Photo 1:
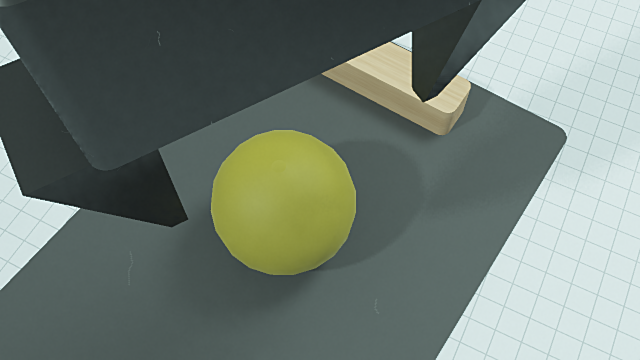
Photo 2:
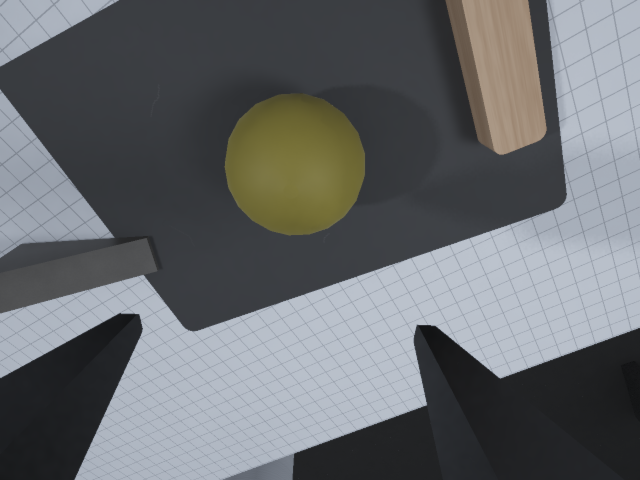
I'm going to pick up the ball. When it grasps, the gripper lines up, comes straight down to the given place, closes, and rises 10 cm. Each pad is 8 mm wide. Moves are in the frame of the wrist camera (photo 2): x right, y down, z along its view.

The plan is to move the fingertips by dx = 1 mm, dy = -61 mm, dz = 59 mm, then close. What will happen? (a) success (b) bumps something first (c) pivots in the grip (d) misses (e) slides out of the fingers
a

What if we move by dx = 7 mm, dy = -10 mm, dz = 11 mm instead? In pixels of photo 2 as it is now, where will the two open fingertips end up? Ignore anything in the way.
(173, 288) and (425, 298)

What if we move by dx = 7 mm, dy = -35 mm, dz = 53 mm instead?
(209, 224) and (401, 232)

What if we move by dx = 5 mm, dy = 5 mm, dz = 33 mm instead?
(189, 316) and (406, 324)

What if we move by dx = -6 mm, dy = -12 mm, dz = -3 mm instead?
(118, 286) and (397, 297)

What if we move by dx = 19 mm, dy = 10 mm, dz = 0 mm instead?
(198, 351) and (471, 361)

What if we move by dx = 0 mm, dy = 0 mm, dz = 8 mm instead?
(152, 316) and (409, 326)

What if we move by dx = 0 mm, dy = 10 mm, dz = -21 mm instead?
(103, 375) and (434, 386)

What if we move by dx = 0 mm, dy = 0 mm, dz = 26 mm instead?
(172, 307) and (398, 316)
